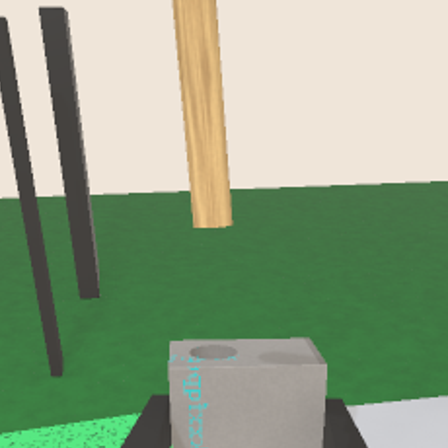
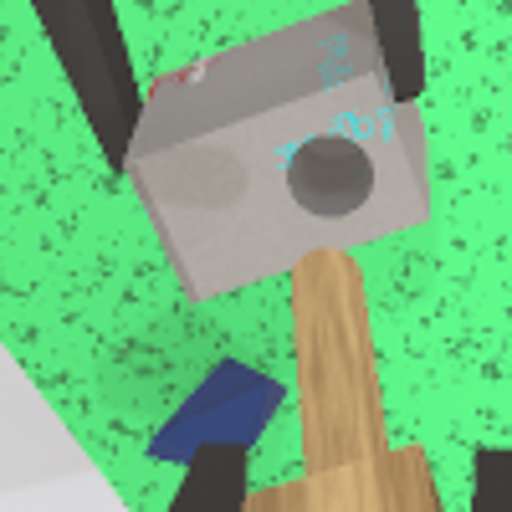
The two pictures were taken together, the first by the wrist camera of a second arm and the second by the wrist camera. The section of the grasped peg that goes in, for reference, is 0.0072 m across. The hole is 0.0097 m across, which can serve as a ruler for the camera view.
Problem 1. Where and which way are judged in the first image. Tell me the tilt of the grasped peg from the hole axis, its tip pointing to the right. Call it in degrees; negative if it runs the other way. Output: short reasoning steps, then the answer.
Tip at (213, 225)
30 mm back along its center line: (197, 39)
If it were straight, that would be at (210, 38)
The difference has a component of 13.1 px to the left
At about 6.01 px/mm, that's 13.1 / 6.01 = 2.2 mm
Its rear end leans asin(2.2 / 30) = 4° that way, so its tip points to the right
=> 4

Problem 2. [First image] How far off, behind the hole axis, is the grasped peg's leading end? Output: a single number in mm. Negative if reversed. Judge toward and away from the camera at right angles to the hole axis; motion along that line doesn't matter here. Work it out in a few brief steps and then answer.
The first image: tip at (213, 225), hole at (213, 352)
The second image: tip at (326, 281), hole at (330, 176)
Let g be the gap along the axis, d the offset away from the first image's camera, and s the offset to the right in the first image
s ≈ 0.3 mm
In the first image it looks 23.2 mm out along the axis: 0.96 g + 0.29 d = 23.2
In the second image it looks 10.2 mm out along the axis: 0.37 g + 0.86 d + 0.36 s = 10.2
Solving: g = 23.7 mm, d = 1.5 mm
=> 1.5
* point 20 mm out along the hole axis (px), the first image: (212, 248)
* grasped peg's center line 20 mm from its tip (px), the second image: (337, 375)
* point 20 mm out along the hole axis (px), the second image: (325, 251)
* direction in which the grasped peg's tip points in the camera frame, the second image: [-0.06, -0.56, 0.82]
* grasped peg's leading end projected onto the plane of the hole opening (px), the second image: (332, 189)
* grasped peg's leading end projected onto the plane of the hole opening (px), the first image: (214, 349)

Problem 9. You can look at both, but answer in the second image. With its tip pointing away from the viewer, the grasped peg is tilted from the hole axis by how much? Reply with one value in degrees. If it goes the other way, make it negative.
0
